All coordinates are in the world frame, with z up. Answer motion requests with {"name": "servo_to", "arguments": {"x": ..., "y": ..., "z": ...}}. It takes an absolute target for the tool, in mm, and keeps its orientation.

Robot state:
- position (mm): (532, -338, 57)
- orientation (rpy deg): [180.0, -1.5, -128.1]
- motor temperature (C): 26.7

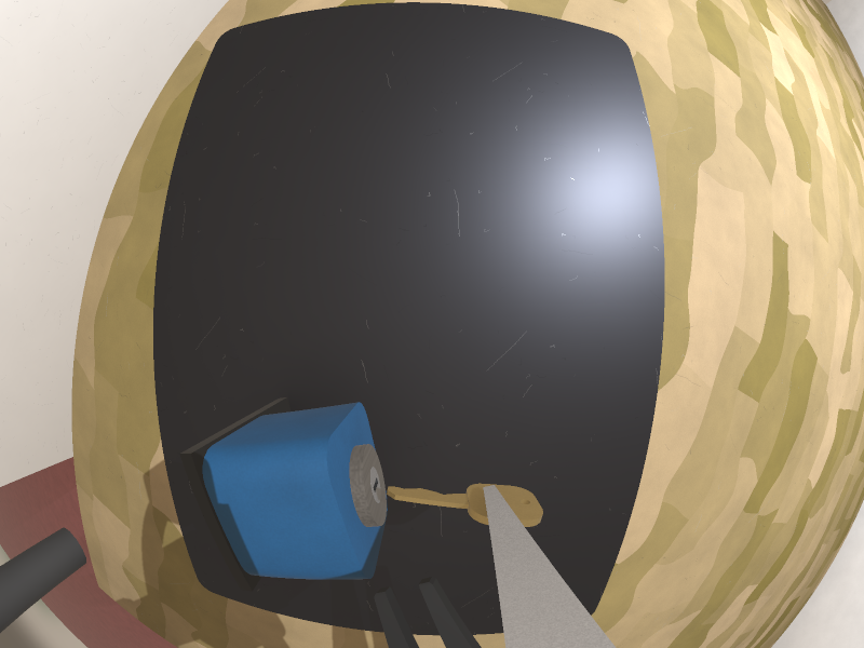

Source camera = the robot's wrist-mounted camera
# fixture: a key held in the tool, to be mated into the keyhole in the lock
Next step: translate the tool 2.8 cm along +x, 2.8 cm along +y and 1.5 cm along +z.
{"name": "servo_to", "arguments": {"x": 560, "y": -310, "z": 72}}
